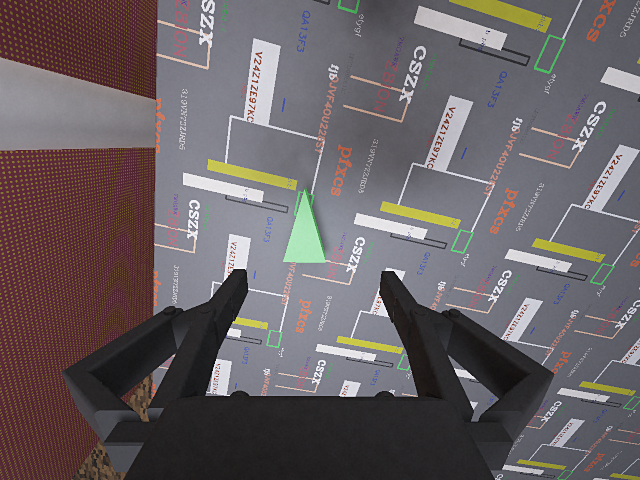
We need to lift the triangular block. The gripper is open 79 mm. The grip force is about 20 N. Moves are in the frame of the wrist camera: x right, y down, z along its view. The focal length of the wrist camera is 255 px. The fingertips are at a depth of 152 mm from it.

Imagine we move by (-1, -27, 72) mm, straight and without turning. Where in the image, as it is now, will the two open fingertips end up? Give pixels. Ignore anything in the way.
(269, 236) and (359, 237)

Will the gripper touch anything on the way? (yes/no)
no

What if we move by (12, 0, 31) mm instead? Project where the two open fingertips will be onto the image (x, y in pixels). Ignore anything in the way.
(276, 273) and (386, 275)

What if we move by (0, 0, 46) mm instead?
(264, 270) and (366, 271)
